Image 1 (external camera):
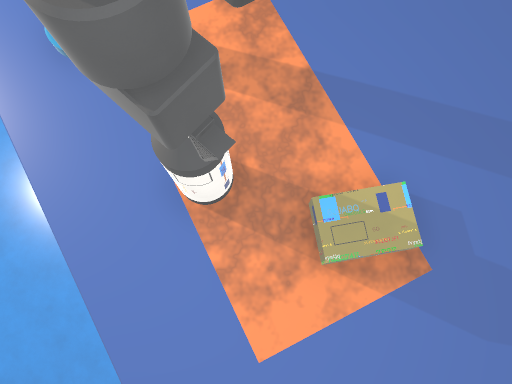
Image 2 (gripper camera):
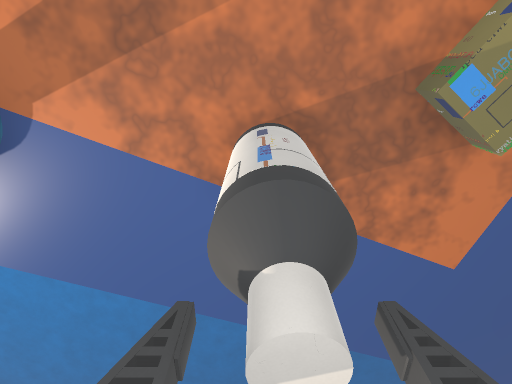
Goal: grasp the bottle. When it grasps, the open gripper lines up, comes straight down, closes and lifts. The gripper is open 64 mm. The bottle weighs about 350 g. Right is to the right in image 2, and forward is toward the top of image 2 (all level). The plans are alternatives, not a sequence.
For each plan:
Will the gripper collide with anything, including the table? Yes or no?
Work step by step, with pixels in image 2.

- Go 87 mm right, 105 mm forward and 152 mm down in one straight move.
Path of the gripper's tip: [285, 311] to [396, 28]
Height above the table: 160 mm to 7 mm
After 22 mm, a finger hits the bottle at [224, 263].
Answer: Yes

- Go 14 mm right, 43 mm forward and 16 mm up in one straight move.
Path of the gripper's tip: [285, 311] to [353, 227]
Height above the table: 160 mm to 176 mm
Nothing is in the way.
Answer: No
